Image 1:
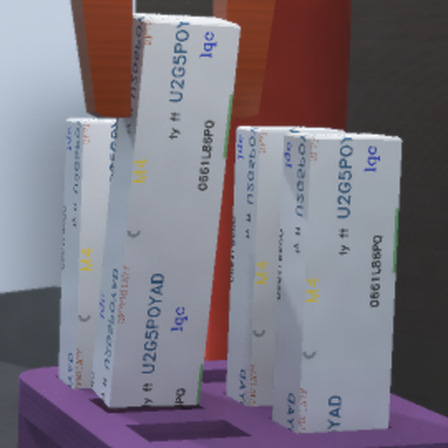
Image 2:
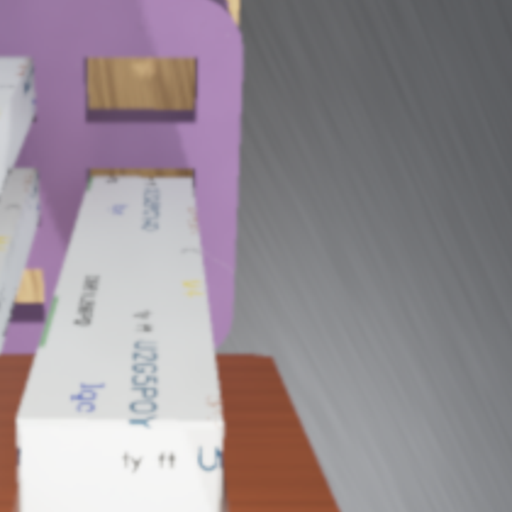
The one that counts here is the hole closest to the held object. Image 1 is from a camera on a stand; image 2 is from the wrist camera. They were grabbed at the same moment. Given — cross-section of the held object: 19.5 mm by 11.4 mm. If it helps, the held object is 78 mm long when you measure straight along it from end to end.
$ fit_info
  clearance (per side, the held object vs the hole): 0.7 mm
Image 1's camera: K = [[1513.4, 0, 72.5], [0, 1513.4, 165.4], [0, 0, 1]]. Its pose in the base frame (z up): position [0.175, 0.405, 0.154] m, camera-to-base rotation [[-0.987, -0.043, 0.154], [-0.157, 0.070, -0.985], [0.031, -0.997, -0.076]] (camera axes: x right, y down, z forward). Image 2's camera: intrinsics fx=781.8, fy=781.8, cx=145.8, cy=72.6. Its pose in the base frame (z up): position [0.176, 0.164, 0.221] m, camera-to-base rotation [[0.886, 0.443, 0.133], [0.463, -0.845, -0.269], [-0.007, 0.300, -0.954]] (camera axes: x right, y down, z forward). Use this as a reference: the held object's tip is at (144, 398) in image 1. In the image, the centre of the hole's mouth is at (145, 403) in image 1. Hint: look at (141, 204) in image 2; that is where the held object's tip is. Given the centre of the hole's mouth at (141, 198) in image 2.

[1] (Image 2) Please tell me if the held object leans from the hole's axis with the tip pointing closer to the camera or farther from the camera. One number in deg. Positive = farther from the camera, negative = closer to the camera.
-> 8

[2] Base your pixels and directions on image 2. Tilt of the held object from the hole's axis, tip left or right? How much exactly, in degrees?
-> 1° right

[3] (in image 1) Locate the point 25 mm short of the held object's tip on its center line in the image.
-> (156, 280)

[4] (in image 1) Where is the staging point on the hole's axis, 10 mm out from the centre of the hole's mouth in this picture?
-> (147, 355)

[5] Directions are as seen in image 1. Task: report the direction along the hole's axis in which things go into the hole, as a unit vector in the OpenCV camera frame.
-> [-0.03, 1.00, 0.08]

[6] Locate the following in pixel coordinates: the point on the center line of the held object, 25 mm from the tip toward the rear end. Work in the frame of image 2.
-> (137, 256)

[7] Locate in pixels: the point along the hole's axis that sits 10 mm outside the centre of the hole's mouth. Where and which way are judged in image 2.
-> (140, 223)

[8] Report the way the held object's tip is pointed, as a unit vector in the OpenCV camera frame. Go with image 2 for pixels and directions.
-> [0.02, -0.17, 0.99]

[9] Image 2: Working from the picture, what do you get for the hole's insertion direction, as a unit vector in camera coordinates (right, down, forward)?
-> [0.01, -0.30, 0.95]

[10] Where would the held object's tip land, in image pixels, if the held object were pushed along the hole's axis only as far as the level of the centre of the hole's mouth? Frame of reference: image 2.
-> (141, 202)

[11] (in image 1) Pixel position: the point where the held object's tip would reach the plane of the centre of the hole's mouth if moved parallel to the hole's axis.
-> (144, 402)

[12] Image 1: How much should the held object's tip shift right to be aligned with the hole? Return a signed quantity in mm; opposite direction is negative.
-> 0.3

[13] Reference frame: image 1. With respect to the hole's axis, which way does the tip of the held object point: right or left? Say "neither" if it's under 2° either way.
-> left

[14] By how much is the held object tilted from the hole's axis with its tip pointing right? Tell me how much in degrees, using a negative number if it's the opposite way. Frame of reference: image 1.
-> -4
